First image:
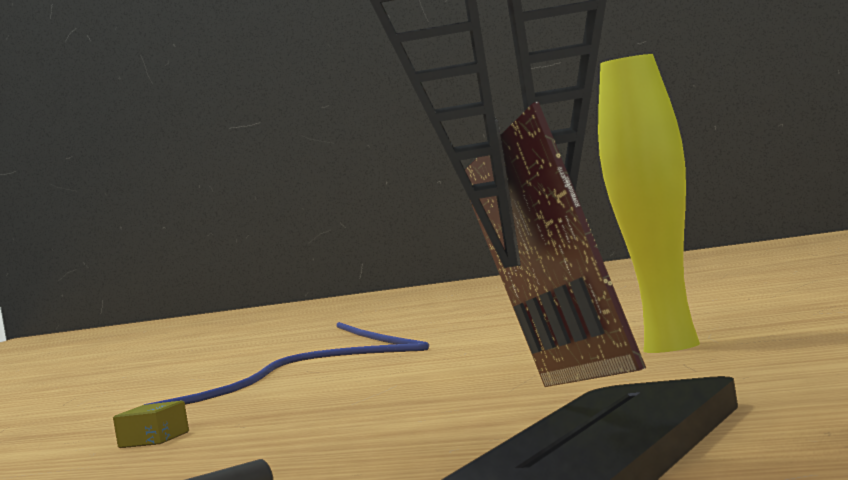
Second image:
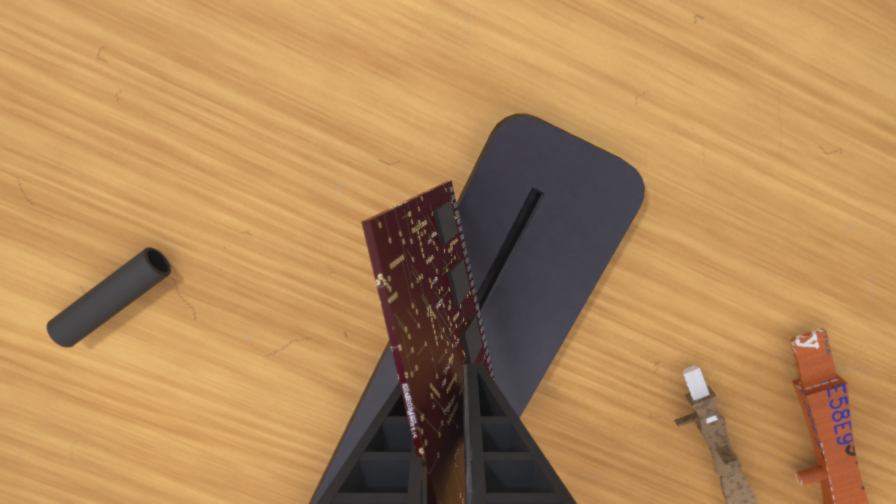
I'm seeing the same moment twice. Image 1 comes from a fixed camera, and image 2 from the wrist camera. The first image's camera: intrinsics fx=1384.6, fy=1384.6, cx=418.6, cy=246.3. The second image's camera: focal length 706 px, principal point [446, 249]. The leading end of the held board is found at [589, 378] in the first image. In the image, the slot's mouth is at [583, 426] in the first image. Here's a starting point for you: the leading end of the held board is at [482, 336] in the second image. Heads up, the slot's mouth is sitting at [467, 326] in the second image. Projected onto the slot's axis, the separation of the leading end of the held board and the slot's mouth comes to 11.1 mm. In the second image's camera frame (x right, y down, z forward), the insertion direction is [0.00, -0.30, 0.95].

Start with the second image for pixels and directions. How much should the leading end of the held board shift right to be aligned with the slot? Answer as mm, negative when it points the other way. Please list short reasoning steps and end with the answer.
Leading end at [482, 336], slot at [467, 326]
Gap along the axis ≈ 11.1 mm
Pushed straight in, it lands at [480, 319]
Its miss has a component of 13.4 px right
Scale that way ≈ 3.7 px/mm
Offset = 13.4 / 3.7 = 3.6 mm
=> -3.6
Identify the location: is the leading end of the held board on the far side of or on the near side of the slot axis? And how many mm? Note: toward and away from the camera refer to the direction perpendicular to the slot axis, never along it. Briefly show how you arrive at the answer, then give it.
The second image: leading end at [482, 336], slot at [467, 326]
The first image: leading end at [589, 378], slot at [583, 426]
Let g be the gap along the axis, d the offset away from the second image's camera, and s the offset to the right in the second image
s ≈ 3.6 mm
In the second image it looks 2.9 mm out along the axis: 0.4 g + 0.91 d - 0.02 s = 2.9
In the first image it looks 11.3 mm out along the axis: 0.98 g - 0.18 d + 0.03 s = 11.3
Solving: g = 11.1 mm, d = -1.6 mm
=> near side, 1.6 mm
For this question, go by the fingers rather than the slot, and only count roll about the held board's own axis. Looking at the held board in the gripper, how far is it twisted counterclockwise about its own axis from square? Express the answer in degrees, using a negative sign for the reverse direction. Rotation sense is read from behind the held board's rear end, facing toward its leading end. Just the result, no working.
13
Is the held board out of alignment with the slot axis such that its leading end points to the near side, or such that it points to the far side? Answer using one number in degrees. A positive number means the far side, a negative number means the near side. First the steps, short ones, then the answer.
Leading end at [482, 336]
50 mm back along its center line: [438, 419]
If it were straight, that would be at [496, 448]
The difference has a component of 29.5 px to the near side
At about 4.67 px/mm, that's 29.5 / 4.67 = 6.3 mm
Its rear end leans asin(6.3 / 50) = 7° that way, so its leading end points to the far side
=> 7
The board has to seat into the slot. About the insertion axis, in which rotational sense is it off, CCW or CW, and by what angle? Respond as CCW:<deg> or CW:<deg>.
CCW:39
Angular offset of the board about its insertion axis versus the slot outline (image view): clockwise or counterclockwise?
counterclockwise
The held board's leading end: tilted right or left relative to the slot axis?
right
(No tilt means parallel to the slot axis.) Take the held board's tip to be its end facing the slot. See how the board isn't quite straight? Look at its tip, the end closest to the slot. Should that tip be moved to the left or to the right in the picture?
Left
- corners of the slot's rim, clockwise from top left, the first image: [518, 466], [628, 394], [636, 393], [529, 465]
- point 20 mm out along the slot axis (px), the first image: [571, 346]
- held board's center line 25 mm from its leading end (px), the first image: [552, 285]
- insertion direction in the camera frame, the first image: [0.16, 0.99, 0.04]
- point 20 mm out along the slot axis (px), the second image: [470, 359]
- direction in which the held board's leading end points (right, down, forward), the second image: [0.21, -0.19, 0.96]
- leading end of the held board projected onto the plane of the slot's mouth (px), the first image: [596, 422]
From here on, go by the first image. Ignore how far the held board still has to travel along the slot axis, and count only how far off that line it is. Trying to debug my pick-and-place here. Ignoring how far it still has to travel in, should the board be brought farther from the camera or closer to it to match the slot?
Closer
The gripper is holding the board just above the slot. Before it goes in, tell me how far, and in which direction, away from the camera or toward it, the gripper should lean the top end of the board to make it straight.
5 degrees, toward the camera
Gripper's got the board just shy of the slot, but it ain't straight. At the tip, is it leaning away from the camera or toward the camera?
Toward
